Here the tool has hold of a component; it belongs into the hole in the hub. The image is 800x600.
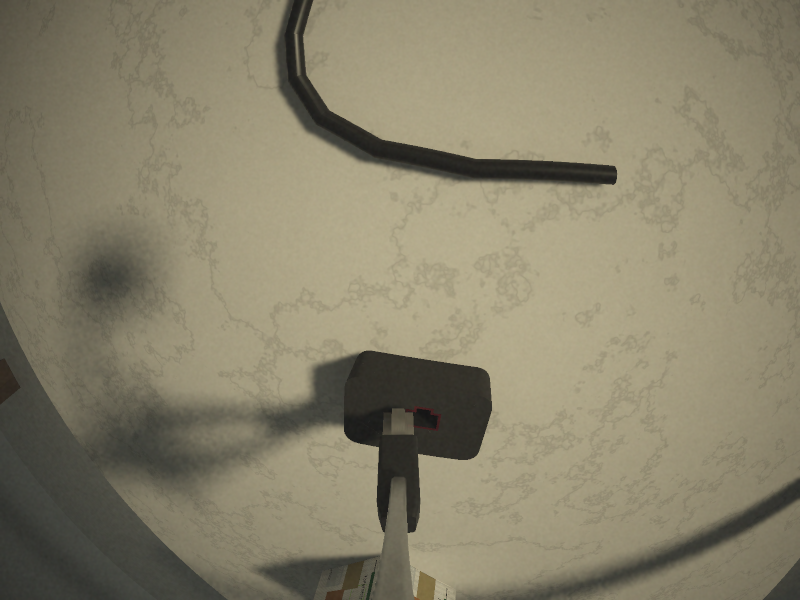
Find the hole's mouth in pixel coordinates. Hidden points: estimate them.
x=422, y=420
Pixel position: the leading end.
x=398, y=417
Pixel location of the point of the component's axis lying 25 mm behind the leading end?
x=398, y=467
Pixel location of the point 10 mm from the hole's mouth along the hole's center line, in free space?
x=419, y=437
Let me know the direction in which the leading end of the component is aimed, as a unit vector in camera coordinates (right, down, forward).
[-0.03, -0.47, 0.88]
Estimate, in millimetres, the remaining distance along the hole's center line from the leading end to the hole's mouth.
1.2 mm
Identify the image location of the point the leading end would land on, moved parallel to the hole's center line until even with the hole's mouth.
x=398, y=415
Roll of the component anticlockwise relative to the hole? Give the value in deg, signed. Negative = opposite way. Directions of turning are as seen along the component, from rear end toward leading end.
5
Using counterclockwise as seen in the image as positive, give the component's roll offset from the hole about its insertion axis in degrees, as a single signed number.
5
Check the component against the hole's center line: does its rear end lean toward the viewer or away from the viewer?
Away
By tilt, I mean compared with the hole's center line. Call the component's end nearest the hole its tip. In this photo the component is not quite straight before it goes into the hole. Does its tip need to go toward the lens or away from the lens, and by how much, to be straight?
Away from the lens, 3°
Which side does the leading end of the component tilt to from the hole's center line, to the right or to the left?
Left
